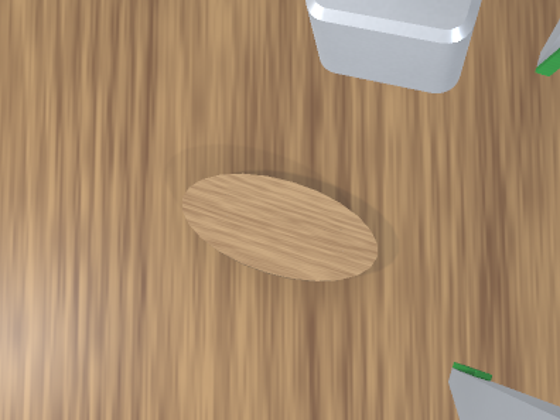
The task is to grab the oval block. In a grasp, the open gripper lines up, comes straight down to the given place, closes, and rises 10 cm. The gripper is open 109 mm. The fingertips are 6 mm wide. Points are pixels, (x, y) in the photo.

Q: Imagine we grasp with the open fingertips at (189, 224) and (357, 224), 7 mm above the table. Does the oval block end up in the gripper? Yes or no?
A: No
